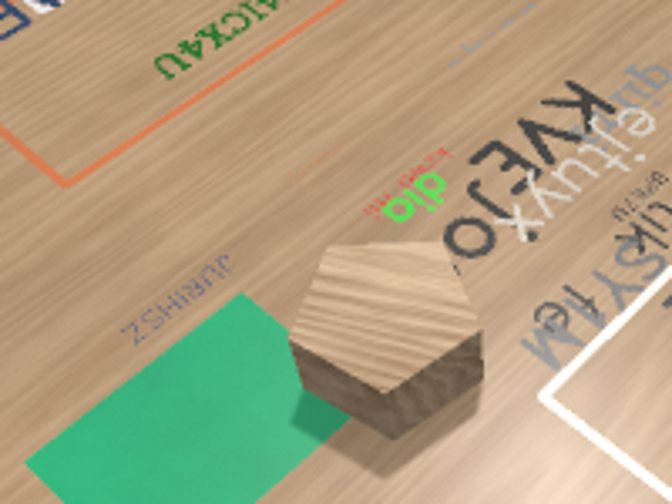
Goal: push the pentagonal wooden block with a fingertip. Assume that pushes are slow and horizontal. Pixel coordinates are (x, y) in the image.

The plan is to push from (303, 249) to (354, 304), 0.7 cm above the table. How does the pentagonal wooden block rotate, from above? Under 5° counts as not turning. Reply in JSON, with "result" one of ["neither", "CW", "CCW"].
{"result": "neither"}
